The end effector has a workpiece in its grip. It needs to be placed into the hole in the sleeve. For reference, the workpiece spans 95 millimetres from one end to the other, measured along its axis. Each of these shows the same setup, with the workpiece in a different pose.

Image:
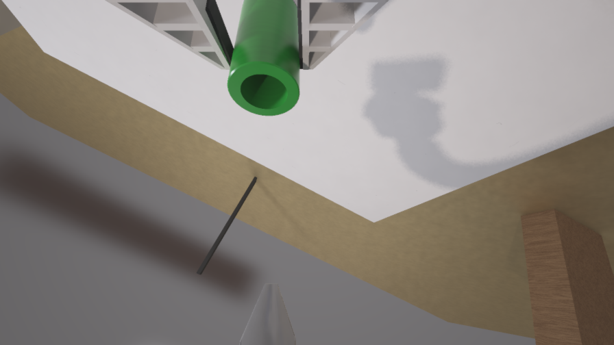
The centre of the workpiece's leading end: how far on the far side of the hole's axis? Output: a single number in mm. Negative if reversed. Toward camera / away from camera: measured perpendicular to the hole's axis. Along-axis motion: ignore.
+14.3
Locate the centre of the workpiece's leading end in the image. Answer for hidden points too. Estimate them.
(271,283)
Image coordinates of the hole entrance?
(264,93)
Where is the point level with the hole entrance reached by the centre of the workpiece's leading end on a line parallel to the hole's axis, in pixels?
(279,120)
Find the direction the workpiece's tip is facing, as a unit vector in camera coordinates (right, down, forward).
[-0.01, -0.91, 0.41]

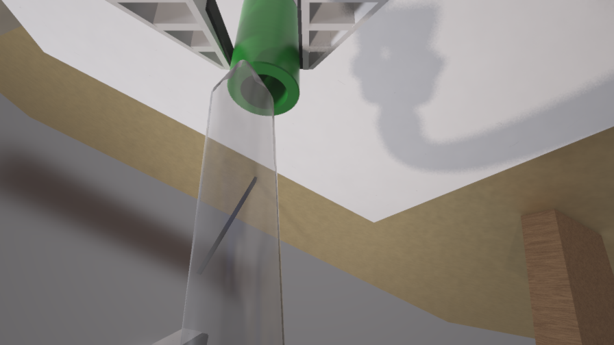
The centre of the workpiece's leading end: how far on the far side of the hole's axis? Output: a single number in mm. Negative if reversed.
-15.3
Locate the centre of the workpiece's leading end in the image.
(244,66)
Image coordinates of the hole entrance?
(264,93)
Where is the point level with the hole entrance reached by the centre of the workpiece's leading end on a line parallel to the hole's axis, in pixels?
(246,49)
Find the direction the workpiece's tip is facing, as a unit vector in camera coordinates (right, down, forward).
[-0.10, -0.89, 0.45]

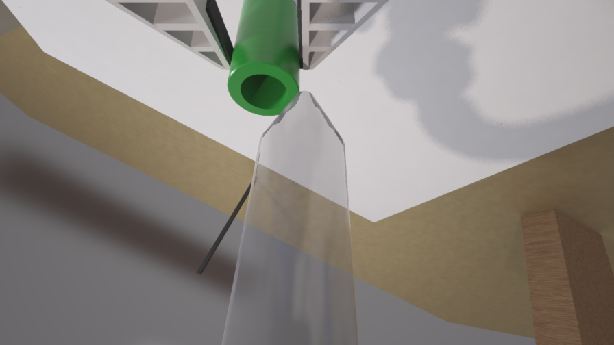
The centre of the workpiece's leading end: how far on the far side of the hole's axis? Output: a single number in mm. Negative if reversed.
-26.2
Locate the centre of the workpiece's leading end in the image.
(304,98)
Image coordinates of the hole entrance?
(264,93)
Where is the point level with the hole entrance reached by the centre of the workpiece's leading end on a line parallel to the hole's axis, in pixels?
(303,21)
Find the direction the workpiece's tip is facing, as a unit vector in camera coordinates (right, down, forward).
[0.03, -0.85, 0.52]

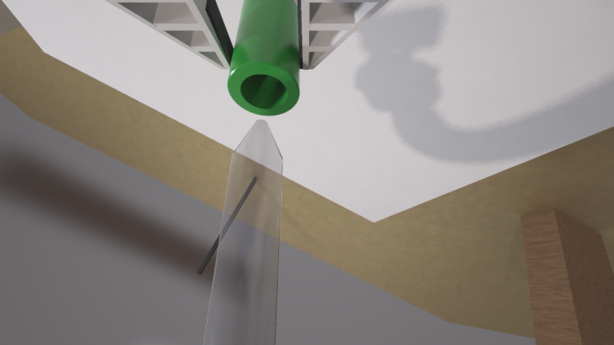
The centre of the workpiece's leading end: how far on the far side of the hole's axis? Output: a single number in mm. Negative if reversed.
0.0
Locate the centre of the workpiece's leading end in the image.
(261,123)
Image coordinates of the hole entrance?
(264,93)
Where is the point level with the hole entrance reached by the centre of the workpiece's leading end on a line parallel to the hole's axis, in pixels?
(264,93)
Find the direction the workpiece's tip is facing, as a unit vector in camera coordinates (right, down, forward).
[-0.01, -0.90, 0.44]

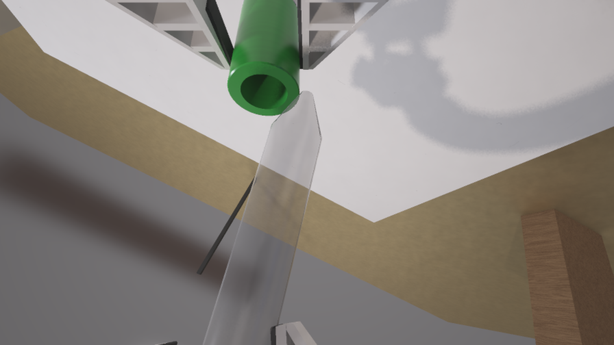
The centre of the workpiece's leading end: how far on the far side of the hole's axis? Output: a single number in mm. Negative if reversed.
-10.5
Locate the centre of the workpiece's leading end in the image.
(307,94)
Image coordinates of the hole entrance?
(264,93)
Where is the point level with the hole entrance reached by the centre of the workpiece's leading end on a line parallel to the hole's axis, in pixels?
(306,72)
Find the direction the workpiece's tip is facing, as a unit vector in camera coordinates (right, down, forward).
[0.23, -0.93, 0.28]

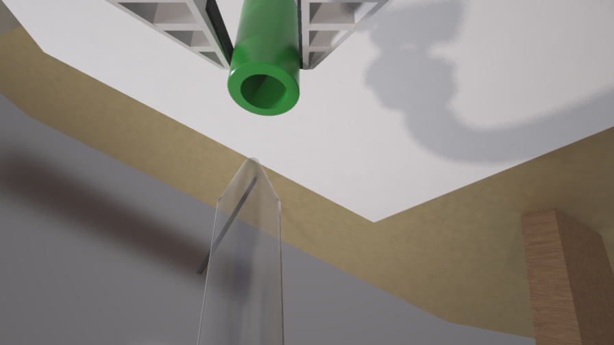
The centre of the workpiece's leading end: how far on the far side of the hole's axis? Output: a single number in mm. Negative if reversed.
-4.2
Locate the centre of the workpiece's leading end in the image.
(252,161)
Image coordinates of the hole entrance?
(264,93)
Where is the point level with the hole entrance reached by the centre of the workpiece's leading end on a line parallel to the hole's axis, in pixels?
(260,83)
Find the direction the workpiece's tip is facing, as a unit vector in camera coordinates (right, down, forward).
[-0.09, -0.83, 0.56]

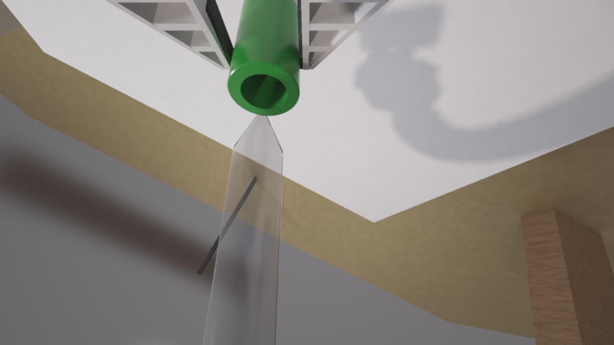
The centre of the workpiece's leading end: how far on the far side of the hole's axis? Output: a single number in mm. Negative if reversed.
-0.1
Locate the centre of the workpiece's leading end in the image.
(261,117)
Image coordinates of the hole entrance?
(264,93)
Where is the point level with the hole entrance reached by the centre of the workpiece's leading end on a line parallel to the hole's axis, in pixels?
(264,92)
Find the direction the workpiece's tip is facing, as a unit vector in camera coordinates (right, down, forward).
[-0.01, -0.90, 0.44]

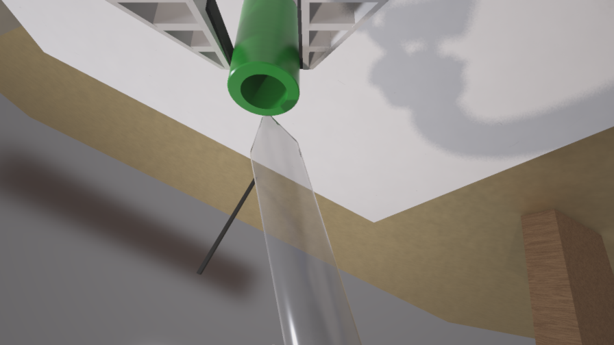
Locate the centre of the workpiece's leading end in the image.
(267,118)
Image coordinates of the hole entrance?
(264,93)
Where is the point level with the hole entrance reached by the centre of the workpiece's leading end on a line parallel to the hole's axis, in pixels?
(269,93)
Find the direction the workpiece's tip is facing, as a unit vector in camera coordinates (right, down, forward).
[-0.26, -0.84, 0.47]
